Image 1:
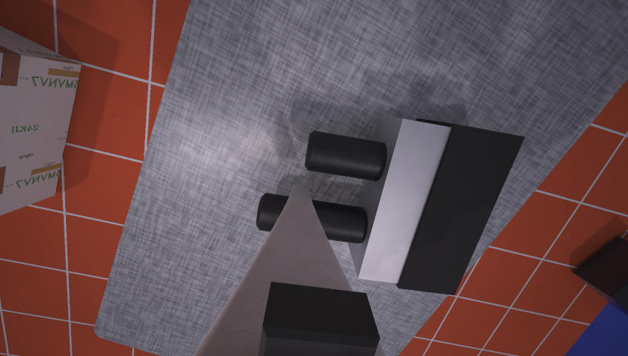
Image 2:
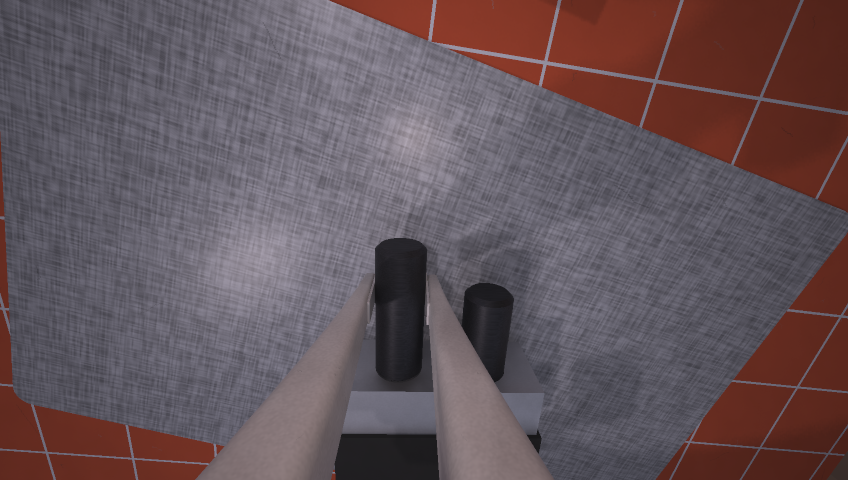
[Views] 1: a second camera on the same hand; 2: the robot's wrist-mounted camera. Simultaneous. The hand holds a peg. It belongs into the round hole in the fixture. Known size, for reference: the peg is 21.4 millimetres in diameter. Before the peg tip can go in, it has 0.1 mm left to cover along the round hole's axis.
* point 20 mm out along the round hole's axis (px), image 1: (329, 219)
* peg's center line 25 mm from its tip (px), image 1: (321, 219)
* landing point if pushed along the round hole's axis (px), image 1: (362, 225)
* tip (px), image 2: (398, 367)
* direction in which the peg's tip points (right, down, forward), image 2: [-0.04, 0.95, 0.31]
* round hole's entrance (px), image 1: (362, 224)
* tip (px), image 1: (362, 225)
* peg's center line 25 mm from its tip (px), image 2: (399, 320)
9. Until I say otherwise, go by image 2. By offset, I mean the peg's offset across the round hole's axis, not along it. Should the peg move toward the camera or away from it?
away
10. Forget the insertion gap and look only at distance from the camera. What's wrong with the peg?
Too close to the camera.
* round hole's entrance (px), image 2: (398, 365)
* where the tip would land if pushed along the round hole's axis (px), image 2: (398, 367)
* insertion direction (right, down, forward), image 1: [0.98, 0.15, 0.08]
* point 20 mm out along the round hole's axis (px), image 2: (399, 328)
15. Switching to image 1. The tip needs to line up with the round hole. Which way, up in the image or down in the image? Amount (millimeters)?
1 mm up
